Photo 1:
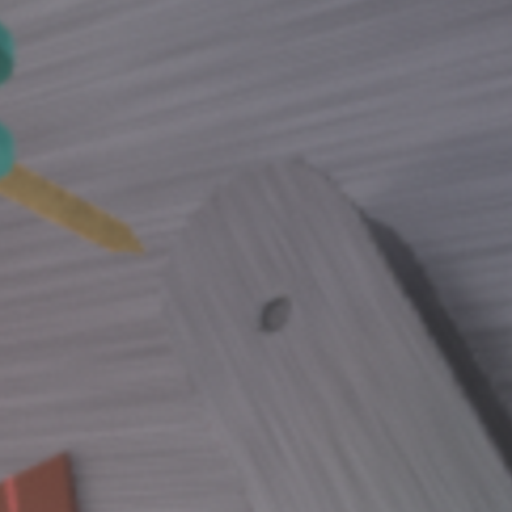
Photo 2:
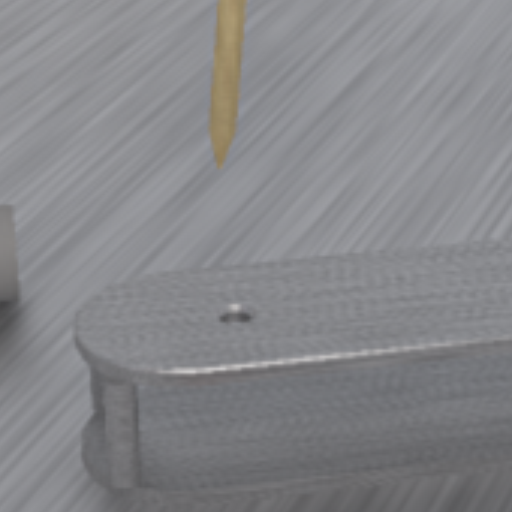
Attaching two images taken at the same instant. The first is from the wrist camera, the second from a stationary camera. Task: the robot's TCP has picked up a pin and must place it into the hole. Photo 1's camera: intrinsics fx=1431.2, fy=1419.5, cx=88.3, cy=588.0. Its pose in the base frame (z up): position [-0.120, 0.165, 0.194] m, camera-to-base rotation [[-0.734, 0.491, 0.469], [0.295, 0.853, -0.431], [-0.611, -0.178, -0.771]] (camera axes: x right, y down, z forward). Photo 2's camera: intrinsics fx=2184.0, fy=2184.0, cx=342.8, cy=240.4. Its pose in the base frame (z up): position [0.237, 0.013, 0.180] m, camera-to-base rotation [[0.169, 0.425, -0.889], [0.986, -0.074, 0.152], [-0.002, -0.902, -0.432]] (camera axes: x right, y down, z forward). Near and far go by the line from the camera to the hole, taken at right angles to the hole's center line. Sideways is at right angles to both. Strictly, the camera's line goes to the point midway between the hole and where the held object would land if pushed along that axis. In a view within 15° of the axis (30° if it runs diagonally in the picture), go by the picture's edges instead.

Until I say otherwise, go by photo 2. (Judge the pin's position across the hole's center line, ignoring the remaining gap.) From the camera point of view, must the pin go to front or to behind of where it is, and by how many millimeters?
To behind, 4 mm
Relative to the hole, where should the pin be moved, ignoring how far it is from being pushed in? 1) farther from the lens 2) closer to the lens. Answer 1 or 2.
1
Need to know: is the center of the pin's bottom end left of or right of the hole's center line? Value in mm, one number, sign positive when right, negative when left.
-2
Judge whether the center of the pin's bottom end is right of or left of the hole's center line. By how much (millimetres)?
Left, 2 mm
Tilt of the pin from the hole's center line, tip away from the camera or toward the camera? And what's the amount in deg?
Toward, 1°
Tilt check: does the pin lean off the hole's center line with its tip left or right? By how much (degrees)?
Left, 6°
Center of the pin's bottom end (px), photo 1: (143, 250)
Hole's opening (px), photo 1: (272, 312)
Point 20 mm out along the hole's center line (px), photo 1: (196, 264)
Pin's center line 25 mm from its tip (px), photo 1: (30, 190)
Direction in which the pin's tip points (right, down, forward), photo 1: [0.57, 0.10, 0.82]
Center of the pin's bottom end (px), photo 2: (219, 168)
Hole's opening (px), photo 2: (235, 313)
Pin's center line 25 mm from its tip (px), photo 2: (231, 7)
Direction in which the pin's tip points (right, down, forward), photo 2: [-0.09, 0.91, 0.40]
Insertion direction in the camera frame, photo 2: [0.00, 0.90, 0.43]
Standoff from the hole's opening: 26 mm
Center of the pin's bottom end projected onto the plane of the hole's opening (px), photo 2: (223, 326)
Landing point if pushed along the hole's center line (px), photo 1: (246, 314)
